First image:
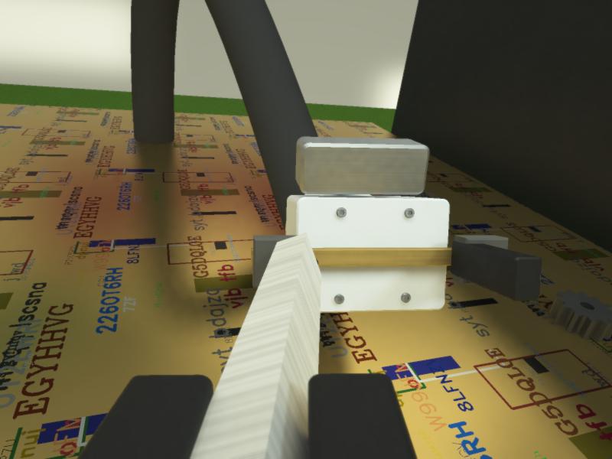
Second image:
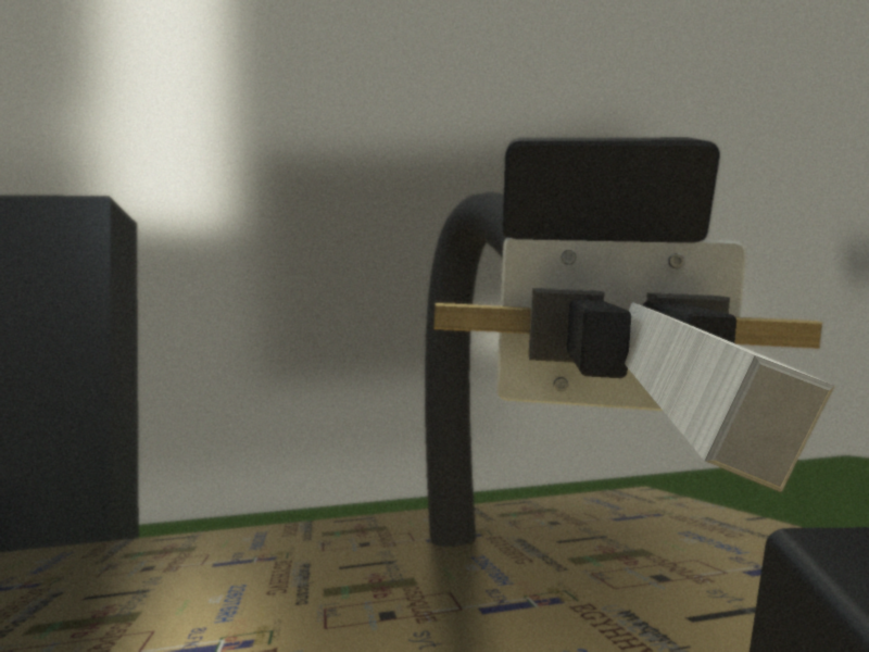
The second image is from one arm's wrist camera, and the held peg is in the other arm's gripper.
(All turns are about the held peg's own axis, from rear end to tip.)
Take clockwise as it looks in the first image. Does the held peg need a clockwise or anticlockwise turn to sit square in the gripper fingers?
clockwise

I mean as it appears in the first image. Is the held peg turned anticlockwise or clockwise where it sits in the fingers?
anticlockwise

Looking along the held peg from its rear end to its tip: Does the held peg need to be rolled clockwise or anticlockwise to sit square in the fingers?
clockwise
